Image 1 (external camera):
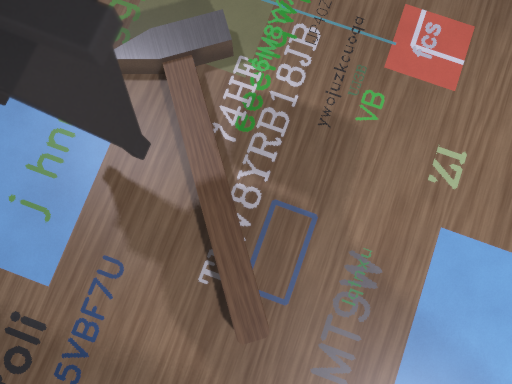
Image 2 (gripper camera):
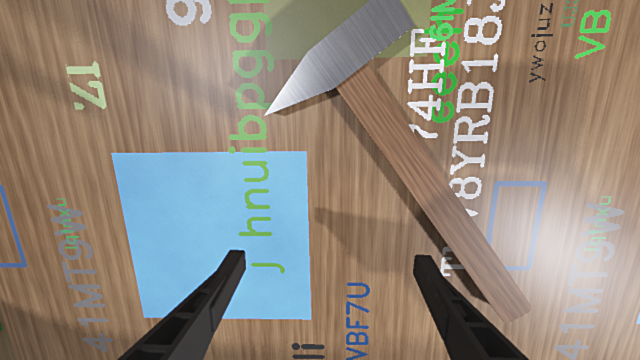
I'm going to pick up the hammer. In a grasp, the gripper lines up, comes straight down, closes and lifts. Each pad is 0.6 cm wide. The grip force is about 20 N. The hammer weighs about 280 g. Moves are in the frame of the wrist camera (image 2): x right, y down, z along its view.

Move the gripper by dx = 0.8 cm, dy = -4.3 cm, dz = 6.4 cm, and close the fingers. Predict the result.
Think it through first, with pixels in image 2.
Open fingertips: (284, 160) and (393, 162)
Their height above the table: 0.6 cm
Way in: a finger hits the hammer at (407, 173).
Answer: A finger hits the hammer on the way in.

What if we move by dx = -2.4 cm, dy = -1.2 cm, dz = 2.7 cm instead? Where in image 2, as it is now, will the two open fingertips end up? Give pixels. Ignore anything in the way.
(209, 220) and (345, 224)

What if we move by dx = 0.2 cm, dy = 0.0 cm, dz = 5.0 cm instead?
(271, 236) and (389, 239)

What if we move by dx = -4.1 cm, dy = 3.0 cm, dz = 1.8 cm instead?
(163, 316) and (307, 321)

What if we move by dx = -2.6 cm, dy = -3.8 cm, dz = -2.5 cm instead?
(142, 159) and (351, 163)
